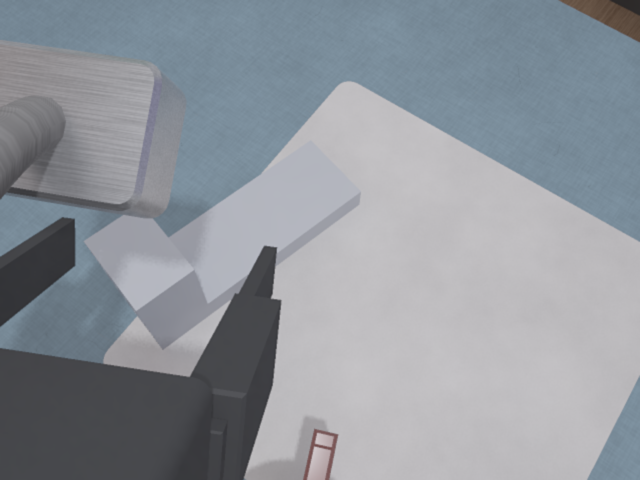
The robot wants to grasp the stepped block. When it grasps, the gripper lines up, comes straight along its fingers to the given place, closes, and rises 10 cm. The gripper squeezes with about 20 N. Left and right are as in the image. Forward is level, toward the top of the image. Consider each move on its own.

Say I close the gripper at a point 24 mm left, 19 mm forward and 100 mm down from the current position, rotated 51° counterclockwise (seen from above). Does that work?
Yes

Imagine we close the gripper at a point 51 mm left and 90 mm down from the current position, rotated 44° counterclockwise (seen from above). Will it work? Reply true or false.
false

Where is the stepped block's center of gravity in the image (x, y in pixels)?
(206, 252)

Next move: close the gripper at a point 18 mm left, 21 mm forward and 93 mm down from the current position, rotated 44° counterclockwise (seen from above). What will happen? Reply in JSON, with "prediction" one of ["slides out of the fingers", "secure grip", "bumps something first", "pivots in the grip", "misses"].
{"prediction": "secure grip"}

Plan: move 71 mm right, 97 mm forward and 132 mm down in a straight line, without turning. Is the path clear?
No

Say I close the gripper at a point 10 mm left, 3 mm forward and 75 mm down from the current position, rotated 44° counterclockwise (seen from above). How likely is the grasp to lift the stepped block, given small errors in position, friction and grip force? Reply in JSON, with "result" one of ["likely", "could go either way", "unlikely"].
{"result": "unlikely"}

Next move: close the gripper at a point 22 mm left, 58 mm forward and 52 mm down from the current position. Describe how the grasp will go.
The fingers miss it, and close on air.

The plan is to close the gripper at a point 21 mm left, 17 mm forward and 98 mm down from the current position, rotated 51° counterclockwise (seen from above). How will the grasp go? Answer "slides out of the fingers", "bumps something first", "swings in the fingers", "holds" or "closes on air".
holds

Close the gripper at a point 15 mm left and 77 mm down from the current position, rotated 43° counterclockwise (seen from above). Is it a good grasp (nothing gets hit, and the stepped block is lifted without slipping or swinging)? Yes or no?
No

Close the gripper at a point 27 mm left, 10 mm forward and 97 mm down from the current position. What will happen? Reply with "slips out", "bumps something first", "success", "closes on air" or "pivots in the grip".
slips out

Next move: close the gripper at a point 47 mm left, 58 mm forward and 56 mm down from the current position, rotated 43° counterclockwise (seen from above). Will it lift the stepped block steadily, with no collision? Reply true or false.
false
